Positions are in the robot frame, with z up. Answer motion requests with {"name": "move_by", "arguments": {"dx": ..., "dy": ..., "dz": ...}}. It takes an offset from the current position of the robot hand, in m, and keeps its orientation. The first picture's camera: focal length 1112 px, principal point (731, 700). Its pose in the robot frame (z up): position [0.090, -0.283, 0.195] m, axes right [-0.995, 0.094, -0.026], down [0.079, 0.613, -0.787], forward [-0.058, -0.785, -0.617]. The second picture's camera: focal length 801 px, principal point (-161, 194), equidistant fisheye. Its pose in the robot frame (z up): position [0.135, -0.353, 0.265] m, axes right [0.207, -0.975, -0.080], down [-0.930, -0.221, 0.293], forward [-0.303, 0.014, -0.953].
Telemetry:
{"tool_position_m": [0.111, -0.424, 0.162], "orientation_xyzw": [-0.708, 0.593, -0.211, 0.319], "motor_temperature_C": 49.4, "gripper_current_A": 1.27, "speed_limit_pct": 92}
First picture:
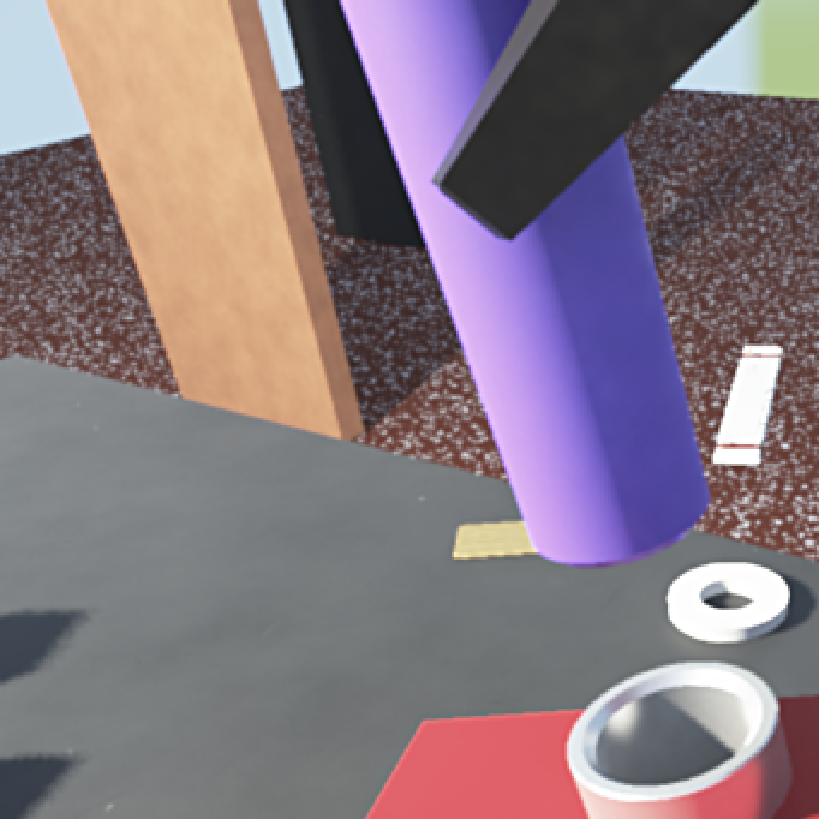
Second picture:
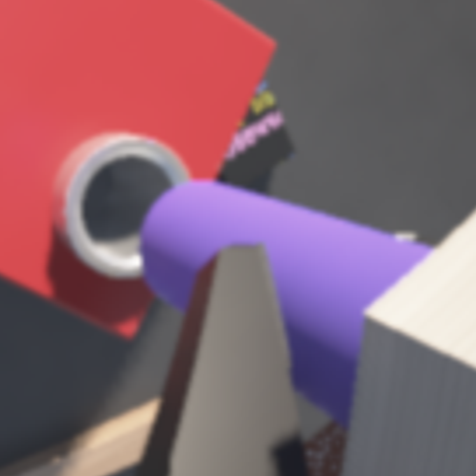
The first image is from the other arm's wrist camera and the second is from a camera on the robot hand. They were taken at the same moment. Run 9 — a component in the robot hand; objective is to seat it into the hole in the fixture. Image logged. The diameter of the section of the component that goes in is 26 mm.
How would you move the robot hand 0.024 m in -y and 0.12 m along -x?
{"name": "move_by", "arguments": {"dx": -0.120, "dy": -0.024, "dz": 0.000}}
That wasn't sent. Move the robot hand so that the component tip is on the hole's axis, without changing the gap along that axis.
{"name": "move_by", "arguments": {"dx": 0.002, "dy": 0.001, "dz": 0.000}}
